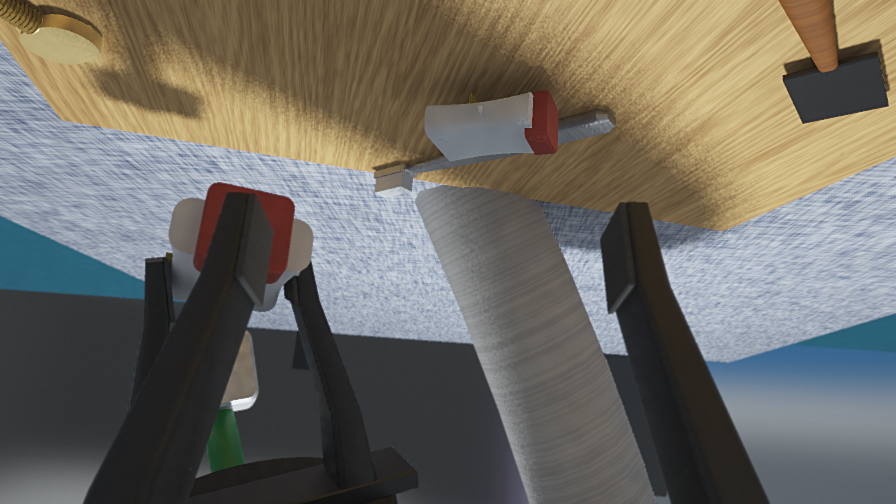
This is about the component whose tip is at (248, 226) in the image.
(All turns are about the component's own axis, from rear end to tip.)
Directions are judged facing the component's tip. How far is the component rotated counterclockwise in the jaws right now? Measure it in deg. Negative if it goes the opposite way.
-16.6

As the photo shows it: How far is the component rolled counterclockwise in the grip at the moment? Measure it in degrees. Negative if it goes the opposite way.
-16.6
